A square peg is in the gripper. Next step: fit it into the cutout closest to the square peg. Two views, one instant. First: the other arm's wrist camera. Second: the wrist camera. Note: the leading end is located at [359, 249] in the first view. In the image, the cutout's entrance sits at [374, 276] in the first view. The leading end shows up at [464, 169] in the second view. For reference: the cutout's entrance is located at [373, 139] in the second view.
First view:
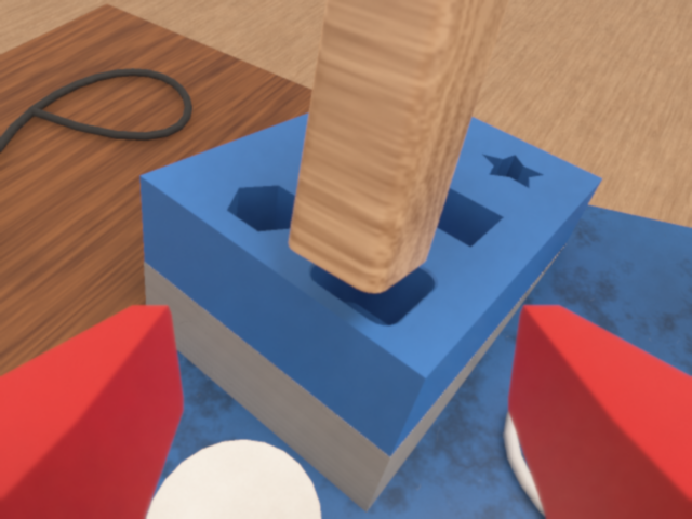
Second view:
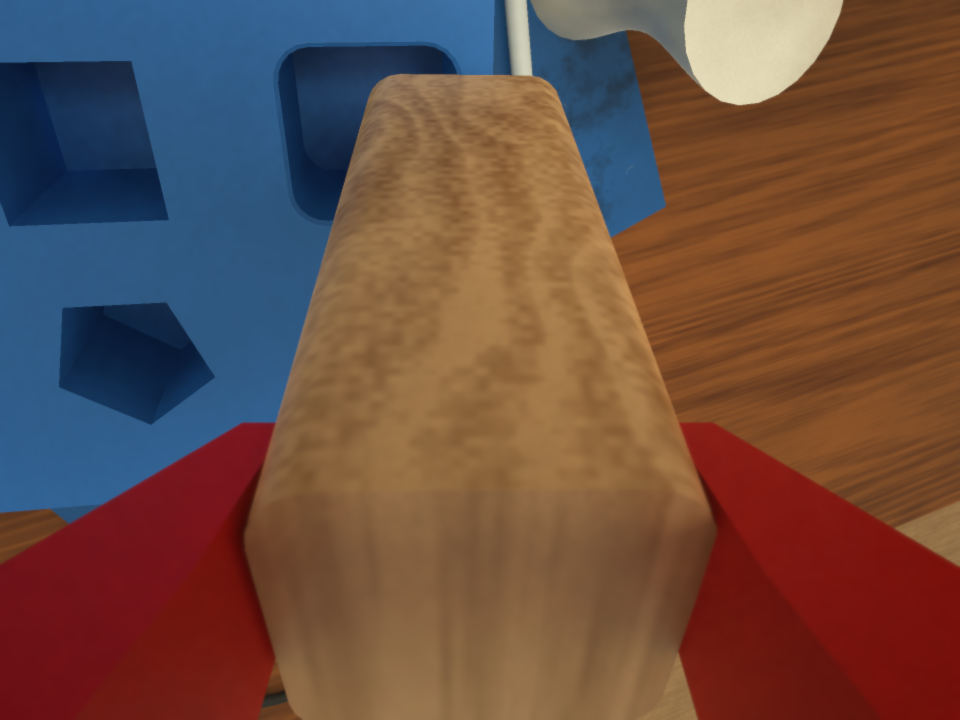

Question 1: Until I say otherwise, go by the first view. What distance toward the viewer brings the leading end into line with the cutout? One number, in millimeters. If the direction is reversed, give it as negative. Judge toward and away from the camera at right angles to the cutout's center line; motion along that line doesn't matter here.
-17.4

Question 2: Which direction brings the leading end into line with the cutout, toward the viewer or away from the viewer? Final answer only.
Away

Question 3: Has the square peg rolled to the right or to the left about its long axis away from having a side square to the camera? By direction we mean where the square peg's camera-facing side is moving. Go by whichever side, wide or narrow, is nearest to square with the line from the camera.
Left

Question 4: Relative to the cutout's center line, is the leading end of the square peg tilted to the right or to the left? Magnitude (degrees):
1° right

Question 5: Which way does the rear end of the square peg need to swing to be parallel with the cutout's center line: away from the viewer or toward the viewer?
Toward

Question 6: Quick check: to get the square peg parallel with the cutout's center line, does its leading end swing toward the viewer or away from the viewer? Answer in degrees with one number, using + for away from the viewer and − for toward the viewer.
7

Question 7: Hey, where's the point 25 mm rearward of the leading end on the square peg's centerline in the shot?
[374, 186]

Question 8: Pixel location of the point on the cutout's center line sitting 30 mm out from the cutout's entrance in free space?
[392, 217]

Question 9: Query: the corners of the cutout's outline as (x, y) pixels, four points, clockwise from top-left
[302, 272], [363, 231], [442, 279], [387, 330]

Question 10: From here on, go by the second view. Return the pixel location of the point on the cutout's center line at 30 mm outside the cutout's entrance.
[375, 181]

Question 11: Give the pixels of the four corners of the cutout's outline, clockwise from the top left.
[272, 48], [458, 45], [458, 217], [296, 223]

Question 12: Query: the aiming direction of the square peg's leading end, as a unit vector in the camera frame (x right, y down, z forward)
[-0.03, -0.61, 0.79]

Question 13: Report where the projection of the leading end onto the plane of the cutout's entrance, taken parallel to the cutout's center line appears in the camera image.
[452, 137]

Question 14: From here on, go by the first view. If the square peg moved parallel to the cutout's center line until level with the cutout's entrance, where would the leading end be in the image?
[346, 298]
